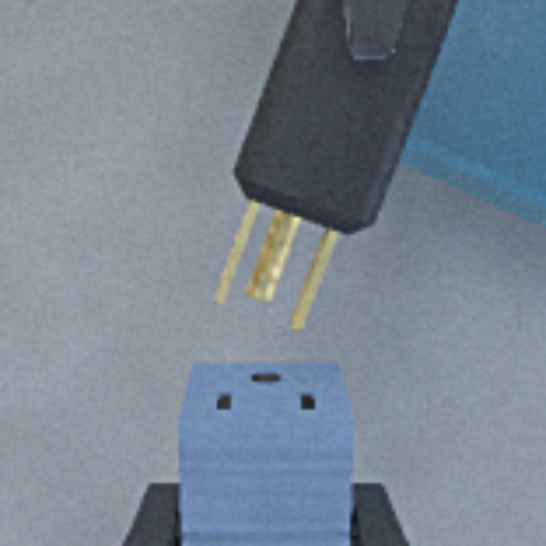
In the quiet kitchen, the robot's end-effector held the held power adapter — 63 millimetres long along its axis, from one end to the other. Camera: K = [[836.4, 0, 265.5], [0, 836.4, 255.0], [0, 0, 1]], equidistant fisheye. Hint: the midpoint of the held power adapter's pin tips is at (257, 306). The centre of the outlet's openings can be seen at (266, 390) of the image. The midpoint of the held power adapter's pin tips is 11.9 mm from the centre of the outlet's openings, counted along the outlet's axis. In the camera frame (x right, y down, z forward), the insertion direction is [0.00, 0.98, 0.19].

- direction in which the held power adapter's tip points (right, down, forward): [-0.35, 0.92, 0.16]
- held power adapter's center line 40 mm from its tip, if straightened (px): (256, 57)
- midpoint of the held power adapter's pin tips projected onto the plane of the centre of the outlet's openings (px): (257, 375)
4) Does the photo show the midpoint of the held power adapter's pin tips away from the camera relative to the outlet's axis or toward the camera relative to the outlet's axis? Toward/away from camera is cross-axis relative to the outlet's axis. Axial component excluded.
away
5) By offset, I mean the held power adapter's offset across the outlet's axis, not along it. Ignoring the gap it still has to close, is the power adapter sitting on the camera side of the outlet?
No
